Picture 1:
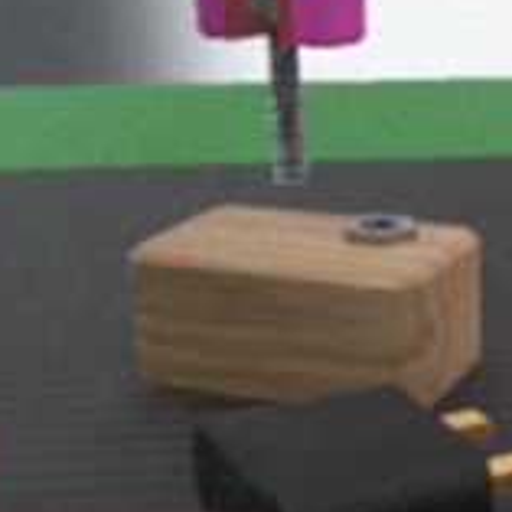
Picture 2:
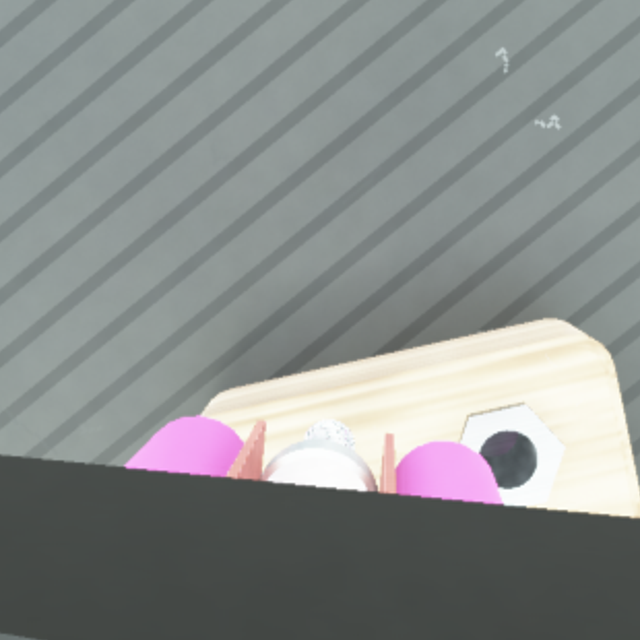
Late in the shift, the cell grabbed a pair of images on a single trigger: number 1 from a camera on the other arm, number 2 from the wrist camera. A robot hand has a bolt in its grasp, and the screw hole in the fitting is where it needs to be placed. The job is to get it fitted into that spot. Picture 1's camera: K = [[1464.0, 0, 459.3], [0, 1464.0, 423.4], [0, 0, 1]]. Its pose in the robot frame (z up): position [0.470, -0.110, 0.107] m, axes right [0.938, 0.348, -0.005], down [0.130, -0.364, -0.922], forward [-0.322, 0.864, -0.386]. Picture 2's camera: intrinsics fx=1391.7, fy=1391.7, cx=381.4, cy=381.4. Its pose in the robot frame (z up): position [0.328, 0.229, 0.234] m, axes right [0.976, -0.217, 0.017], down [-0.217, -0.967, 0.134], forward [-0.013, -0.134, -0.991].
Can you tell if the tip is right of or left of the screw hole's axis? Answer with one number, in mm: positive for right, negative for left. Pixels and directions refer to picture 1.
-20
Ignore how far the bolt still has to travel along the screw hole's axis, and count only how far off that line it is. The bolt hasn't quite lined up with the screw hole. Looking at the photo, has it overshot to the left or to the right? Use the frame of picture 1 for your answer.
It has overshot to the left.
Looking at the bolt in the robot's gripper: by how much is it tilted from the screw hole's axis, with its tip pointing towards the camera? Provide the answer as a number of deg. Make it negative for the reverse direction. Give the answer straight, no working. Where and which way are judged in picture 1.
1
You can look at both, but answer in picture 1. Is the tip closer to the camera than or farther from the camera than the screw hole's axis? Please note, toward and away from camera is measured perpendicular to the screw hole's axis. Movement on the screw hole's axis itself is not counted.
Farther
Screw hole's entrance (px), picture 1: [379, 224]
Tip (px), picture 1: [291, 179]
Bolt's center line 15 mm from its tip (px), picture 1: [287, 114]
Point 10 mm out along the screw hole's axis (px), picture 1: [378, 180]
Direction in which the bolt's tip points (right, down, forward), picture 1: [0.02, 0.93, 0.37]
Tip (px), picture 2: [329, 444]
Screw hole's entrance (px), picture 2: [508, 459]
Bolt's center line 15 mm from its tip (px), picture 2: [325, 463]
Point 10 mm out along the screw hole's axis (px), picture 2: [515, 472]
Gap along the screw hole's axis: 6 mm
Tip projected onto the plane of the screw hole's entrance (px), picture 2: [330, 437]
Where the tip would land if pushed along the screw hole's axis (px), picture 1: [292, 204]
